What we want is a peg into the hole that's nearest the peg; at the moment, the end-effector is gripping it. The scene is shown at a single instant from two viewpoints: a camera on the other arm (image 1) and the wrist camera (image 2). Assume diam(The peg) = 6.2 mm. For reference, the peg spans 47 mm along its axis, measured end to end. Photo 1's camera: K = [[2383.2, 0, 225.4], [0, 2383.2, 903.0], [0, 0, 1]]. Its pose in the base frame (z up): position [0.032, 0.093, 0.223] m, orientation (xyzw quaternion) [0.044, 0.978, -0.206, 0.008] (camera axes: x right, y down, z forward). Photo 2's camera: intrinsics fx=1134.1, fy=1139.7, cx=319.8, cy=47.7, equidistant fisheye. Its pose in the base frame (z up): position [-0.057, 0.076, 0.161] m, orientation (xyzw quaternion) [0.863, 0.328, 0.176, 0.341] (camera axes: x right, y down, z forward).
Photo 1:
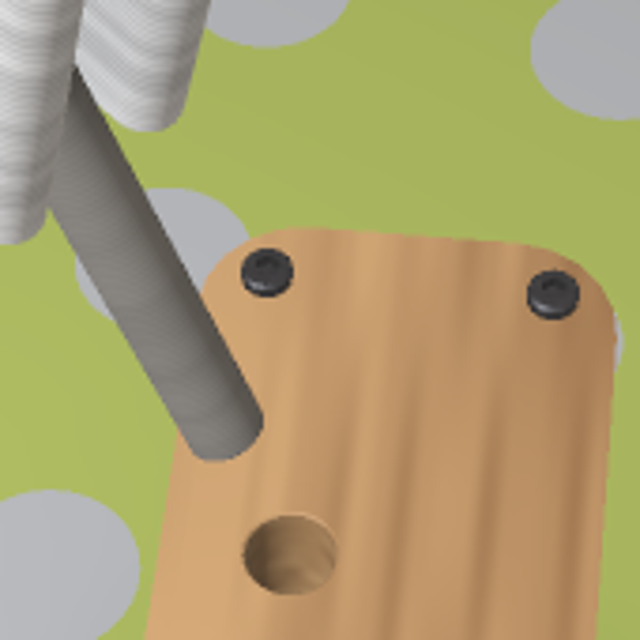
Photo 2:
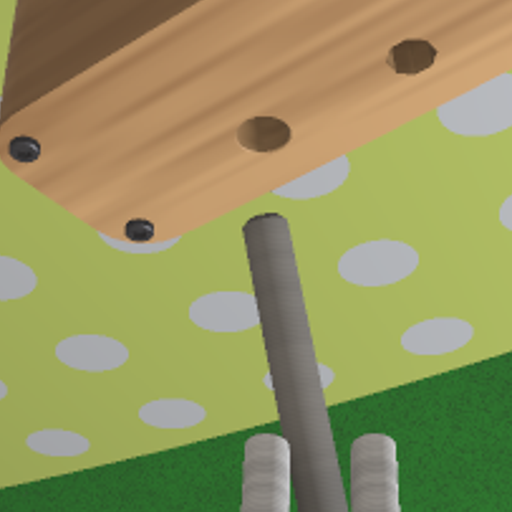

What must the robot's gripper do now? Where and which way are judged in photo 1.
Tilt the peg's tail end 19° right and 8° toward the camera, pivoting on its leading end. Shift the peg 4 mm right and 5 mm toward the camera. Then push it straight in.
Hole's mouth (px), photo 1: (290, 553)
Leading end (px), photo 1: (230, 437)
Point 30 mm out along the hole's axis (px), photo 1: (287, 315)
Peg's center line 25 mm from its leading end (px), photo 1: (98, 201)
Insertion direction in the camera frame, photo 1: [0.03, 0.40, 0.92]
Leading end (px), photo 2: (263, 218)
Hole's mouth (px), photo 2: (262, 135)
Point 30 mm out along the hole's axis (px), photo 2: (275, 326)
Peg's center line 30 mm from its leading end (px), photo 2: (308, 438)
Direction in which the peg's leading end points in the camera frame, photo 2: [-0.20, -0.89, 0.42]
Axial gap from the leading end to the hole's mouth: 9 mm
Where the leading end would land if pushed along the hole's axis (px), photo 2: (260, 166)
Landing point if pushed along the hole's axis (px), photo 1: (233, 502)
